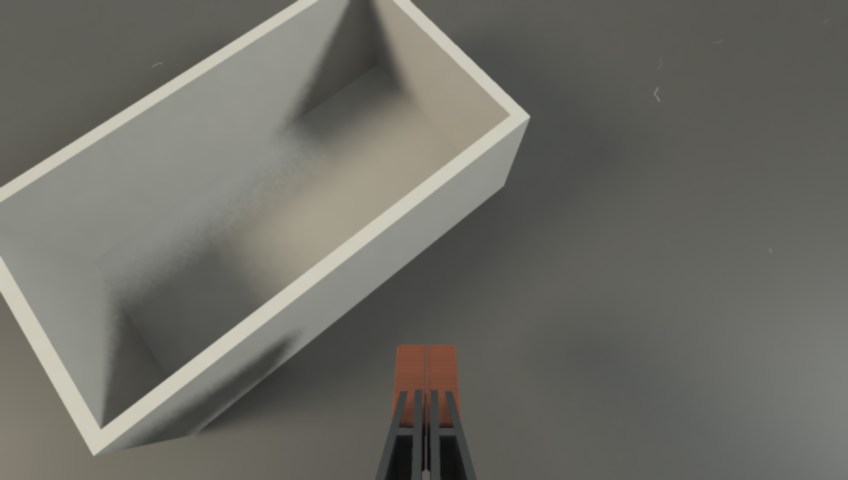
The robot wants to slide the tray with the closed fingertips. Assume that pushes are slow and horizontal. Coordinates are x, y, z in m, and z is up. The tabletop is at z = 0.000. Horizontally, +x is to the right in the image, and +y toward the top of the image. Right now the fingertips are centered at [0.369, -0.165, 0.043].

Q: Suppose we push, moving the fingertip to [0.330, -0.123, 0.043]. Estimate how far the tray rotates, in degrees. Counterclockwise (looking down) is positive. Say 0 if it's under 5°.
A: 0

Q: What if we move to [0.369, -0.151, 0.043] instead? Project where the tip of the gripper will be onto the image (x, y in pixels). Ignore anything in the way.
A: [426, 312]

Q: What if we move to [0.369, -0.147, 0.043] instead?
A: [426, 295]
